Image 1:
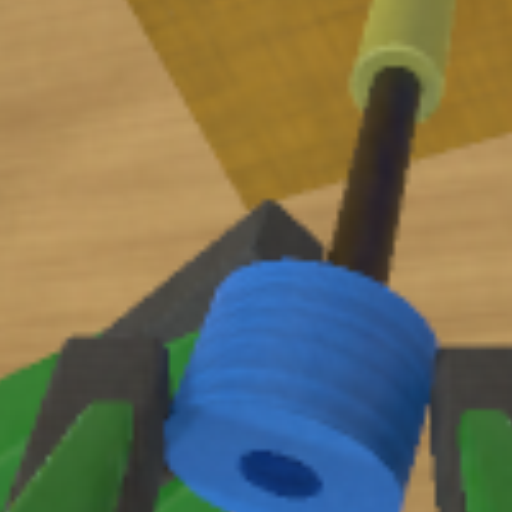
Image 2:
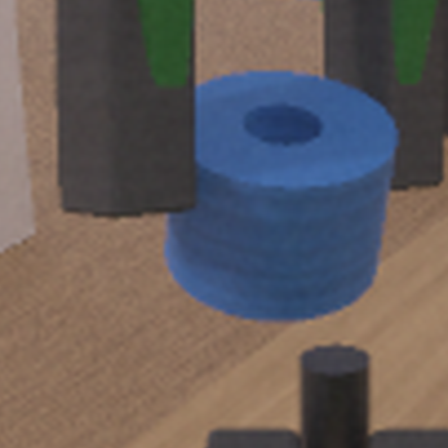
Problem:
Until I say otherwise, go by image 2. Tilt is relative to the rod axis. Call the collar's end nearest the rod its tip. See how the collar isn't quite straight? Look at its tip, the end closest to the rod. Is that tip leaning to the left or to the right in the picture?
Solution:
Left
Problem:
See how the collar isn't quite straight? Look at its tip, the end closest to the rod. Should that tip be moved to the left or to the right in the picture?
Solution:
Right
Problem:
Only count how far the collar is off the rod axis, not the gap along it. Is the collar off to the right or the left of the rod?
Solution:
It's off to the left.
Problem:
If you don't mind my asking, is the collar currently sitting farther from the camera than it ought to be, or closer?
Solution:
farther
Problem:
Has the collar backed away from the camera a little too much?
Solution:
Yes
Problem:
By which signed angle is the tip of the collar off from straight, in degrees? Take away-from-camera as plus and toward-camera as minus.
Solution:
+18°
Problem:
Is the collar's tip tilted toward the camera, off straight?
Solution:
No.
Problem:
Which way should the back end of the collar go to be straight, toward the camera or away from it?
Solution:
Away from the camera, by 18°.
